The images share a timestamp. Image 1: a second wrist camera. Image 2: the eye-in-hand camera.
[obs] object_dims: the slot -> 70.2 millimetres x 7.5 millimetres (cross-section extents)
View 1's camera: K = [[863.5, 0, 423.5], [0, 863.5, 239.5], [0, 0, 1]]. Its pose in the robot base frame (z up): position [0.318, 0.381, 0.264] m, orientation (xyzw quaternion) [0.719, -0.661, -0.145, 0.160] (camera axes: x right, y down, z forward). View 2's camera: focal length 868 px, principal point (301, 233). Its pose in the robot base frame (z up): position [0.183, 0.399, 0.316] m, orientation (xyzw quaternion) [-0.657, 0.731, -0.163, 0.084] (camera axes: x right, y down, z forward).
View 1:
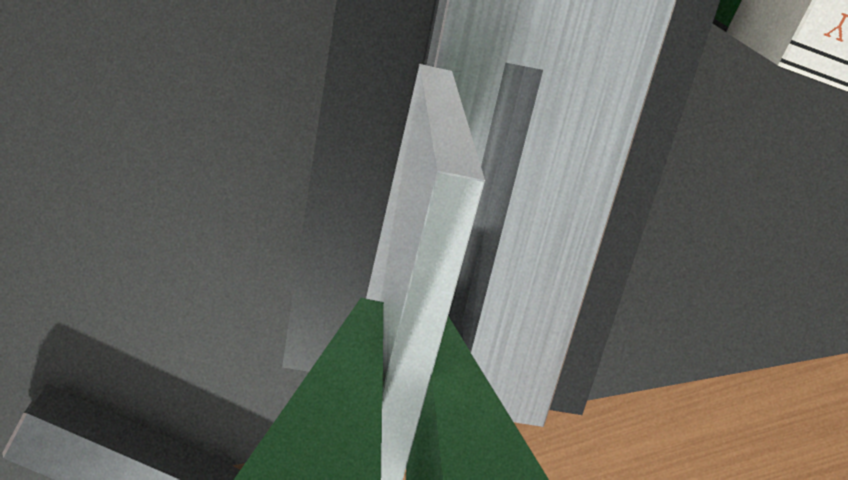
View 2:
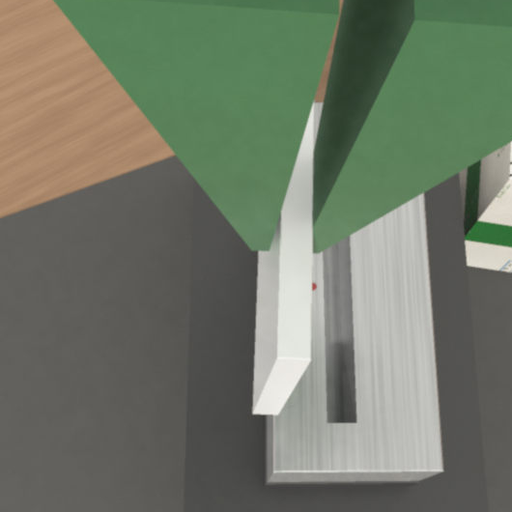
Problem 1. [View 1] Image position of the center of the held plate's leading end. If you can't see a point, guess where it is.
(395, 237)
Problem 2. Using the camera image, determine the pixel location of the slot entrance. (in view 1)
(484, 230)
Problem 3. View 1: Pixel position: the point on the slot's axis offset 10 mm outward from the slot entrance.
(487, 251)
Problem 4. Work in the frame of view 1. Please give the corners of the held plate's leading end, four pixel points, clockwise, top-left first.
(419, 63), (451, 70), (374, 384), (347, 380)
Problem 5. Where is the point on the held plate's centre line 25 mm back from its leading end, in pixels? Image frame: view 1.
(397, 298)
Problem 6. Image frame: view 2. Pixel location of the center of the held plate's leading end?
(269, 275)
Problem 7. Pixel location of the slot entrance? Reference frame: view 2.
(337, 287)
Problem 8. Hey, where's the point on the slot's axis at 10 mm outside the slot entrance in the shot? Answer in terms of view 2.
(343, 275)
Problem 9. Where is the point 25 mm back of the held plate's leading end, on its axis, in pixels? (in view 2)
(280, 239)
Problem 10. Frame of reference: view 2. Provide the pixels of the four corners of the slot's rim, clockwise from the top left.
(320, 164), (347, 165), (357, 423), (327, 423)
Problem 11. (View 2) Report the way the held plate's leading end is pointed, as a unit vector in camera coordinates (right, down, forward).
[-0.13, 0.36, 0.92]
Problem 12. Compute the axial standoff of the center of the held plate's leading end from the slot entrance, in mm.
10.5
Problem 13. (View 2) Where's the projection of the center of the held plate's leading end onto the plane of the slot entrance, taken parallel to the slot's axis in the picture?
(267, 287)
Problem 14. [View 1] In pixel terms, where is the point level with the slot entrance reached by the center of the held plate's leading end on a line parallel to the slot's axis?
(396, 216)
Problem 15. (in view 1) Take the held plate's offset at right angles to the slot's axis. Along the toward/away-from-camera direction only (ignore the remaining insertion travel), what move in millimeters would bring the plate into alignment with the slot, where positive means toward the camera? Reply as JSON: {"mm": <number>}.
{"mm": -4.2}
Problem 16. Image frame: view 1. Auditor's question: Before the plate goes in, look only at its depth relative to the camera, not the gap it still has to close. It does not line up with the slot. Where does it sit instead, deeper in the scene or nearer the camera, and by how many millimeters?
Nearer the camera, 4.2 mm
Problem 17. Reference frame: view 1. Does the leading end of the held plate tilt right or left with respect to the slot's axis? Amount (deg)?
2° left
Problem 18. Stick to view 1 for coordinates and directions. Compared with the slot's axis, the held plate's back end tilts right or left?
right
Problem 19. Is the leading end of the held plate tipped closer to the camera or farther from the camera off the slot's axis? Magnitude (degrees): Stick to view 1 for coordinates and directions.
0°
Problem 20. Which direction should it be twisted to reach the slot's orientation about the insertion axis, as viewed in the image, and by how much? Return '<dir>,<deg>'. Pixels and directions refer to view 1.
counterclockwise,2
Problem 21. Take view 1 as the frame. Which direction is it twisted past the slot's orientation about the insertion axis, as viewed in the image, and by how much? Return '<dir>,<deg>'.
clockwise,2
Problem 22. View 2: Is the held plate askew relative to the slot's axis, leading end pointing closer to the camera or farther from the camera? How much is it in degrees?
1° closer
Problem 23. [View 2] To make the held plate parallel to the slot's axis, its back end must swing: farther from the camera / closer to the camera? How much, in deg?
1° closer
